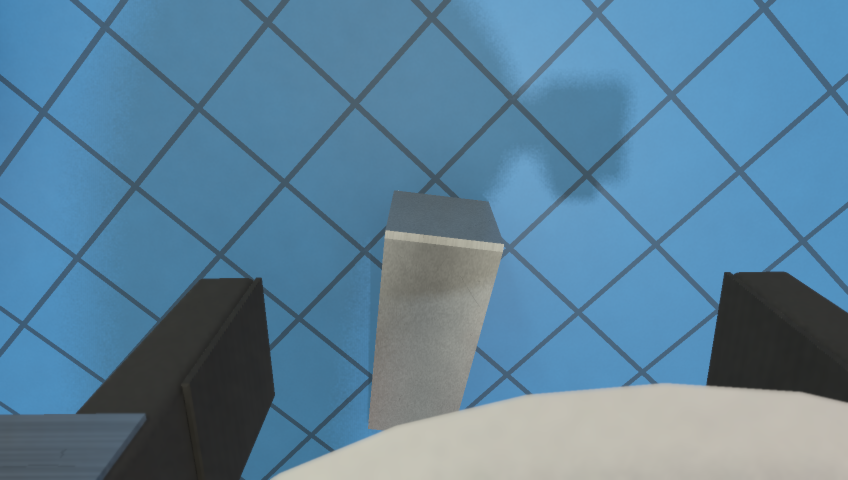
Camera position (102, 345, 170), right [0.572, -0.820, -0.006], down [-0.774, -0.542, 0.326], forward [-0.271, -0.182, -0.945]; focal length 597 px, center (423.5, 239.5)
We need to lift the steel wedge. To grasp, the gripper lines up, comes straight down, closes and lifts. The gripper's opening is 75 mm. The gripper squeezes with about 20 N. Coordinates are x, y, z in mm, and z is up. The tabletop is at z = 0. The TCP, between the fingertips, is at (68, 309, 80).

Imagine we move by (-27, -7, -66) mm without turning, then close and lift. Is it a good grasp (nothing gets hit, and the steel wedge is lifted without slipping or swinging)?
Yes.

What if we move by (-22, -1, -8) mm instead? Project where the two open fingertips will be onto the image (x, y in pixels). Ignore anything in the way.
(224, 404) and (617, 400)

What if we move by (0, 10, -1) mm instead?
(218, 306) and (668, 301)
